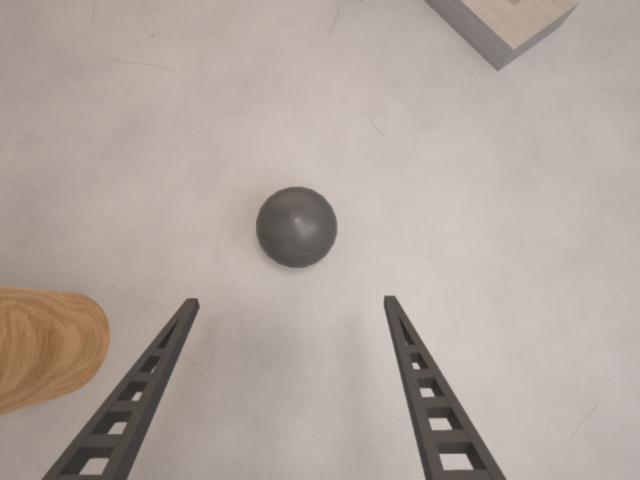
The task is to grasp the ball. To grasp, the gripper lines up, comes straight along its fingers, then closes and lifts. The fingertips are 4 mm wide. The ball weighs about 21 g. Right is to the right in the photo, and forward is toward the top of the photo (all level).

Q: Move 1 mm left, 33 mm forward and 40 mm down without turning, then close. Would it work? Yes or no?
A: Yes

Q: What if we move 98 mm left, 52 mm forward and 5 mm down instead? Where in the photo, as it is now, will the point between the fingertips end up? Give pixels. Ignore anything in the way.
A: [46, 167]

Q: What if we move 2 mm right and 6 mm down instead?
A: [298, 302]
